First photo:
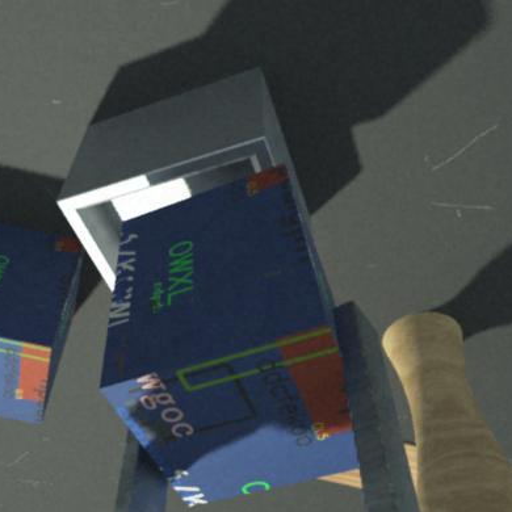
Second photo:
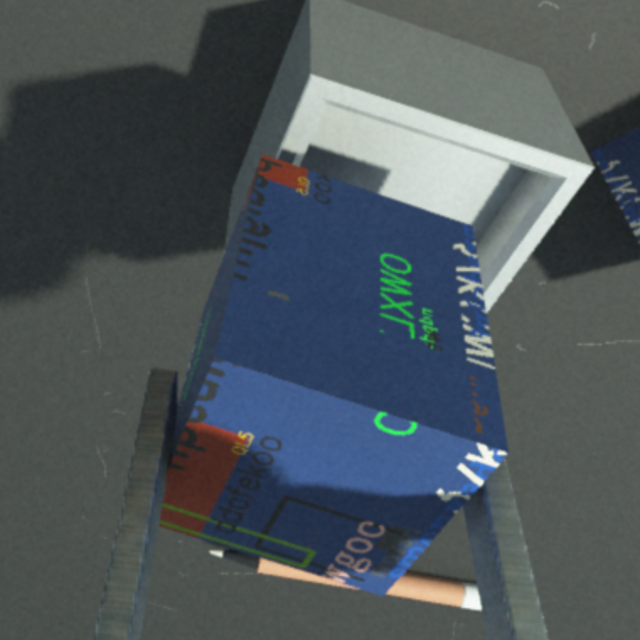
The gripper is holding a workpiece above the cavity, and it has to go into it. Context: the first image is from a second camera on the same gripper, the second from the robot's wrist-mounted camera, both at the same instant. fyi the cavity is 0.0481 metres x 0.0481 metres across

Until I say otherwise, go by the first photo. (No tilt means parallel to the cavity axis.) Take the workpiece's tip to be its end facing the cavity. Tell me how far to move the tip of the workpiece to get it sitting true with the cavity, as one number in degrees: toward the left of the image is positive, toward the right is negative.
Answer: -4°
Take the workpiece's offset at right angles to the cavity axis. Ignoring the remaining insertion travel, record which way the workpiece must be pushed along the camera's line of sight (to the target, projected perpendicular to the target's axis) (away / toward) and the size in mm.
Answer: Away, 9.2 mm
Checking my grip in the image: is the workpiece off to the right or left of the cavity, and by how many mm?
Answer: Right, 9.6 mm
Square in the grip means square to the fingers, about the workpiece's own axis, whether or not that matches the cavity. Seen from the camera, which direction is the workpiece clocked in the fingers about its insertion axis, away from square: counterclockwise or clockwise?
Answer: clockwise
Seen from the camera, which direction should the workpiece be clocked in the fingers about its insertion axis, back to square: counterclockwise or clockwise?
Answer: counterclockwise
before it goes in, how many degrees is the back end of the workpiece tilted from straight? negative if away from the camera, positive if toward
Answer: +2°
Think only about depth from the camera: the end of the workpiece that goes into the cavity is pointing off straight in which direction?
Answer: Away from the camera
